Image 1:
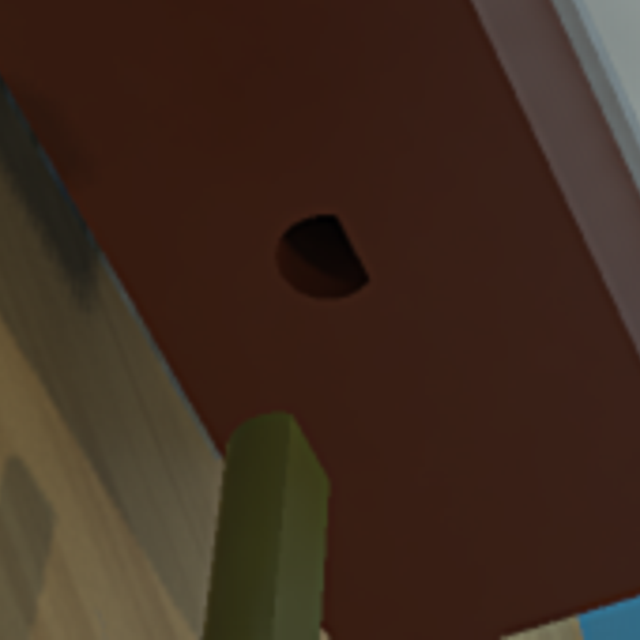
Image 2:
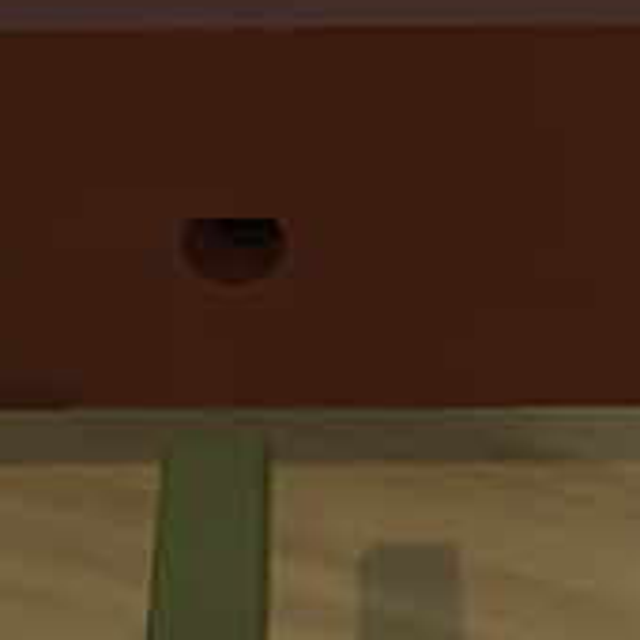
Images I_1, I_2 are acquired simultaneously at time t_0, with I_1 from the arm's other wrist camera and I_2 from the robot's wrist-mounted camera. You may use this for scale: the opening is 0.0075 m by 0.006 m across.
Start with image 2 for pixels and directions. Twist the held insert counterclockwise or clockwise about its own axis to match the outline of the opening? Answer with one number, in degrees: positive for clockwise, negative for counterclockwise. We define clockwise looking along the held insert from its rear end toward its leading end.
0

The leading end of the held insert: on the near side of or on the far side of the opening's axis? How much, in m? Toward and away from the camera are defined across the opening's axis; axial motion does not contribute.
0.0024 m to the far side

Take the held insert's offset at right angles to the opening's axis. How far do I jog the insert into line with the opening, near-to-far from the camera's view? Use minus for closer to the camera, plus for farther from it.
-2.4 mm

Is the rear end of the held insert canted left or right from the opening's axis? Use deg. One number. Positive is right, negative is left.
1
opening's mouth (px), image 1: (326, 257)
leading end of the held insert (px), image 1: (281, 456)
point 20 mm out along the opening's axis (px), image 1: (315, 445)
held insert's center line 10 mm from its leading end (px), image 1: (270, 575)
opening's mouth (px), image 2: (233, 243)
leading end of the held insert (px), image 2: (217, 460)
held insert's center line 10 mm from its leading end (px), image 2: (211, 577)
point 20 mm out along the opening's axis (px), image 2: (217, 429)
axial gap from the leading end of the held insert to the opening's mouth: 0.0201 m
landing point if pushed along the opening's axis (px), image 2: (233, 270)
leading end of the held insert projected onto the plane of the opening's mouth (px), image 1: (296, 267)
